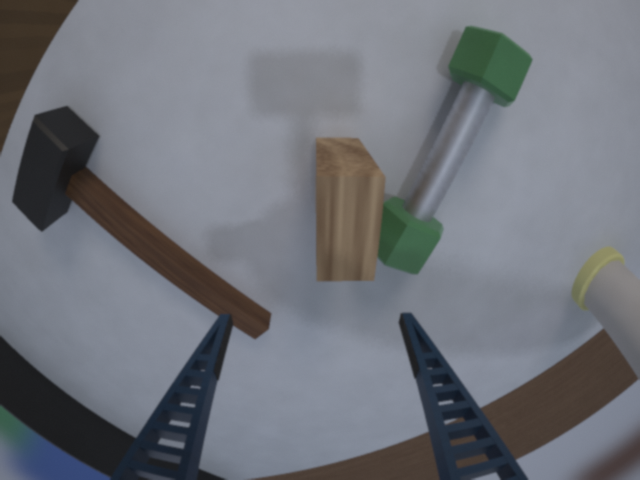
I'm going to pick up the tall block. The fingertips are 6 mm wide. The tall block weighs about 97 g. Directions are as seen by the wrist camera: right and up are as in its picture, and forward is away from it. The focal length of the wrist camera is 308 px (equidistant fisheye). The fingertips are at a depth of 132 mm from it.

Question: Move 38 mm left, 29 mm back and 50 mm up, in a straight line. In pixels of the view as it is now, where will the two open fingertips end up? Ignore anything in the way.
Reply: [121, 202] and [314, 195]

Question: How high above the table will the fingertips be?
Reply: 124 mm

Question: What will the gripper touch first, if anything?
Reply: Nothing
